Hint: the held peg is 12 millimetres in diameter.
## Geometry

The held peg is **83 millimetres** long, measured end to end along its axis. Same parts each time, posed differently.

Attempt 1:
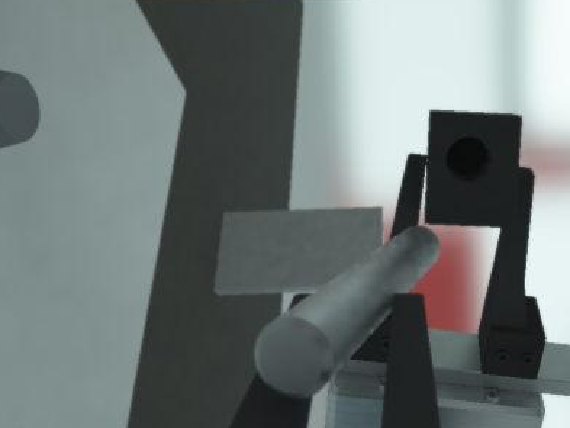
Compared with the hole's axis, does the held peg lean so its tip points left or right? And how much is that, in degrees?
Right, 12°
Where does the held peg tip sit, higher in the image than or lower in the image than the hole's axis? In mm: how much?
Lower, 23.5 mm
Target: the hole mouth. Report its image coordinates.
(468, 159)
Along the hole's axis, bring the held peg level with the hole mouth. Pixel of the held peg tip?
(419, 245)

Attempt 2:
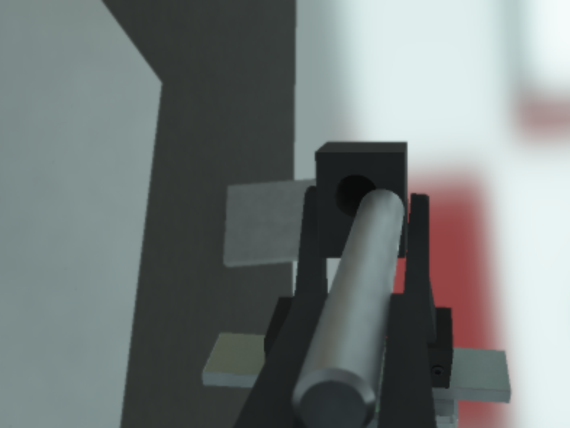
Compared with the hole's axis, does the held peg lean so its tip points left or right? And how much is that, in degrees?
0°
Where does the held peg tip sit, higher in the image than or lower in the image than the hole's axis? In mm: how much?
Lower, 1.9 mm
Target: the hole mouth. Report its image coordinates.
(356, 196)
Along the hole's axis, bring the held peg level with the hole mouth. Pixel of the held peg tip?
(383, 202)

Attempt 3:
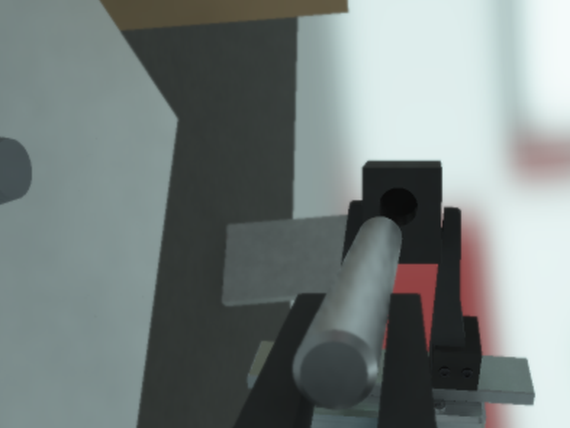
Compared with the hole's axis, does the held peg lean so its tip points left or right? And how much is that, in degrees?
0°
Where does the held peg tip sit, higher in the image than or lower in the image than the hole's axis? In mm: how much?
Lower, 3.9 mm
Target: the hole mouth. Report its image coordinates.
(398, 207)
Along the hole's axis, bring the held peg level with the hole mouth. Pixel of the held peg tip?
(386, 219)

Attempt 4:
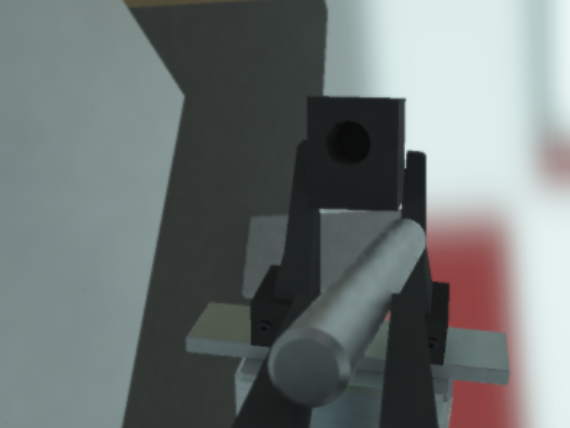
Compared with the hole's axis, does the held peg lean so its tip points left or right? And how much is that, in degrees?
Right, 5°
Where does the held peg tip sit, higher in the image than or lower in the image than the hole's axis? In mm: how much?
Lower, 25.8 mm
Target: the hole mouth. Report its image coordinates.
(347, 143)
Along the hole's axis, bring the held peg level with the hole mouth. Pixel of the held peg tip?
(404, 238)
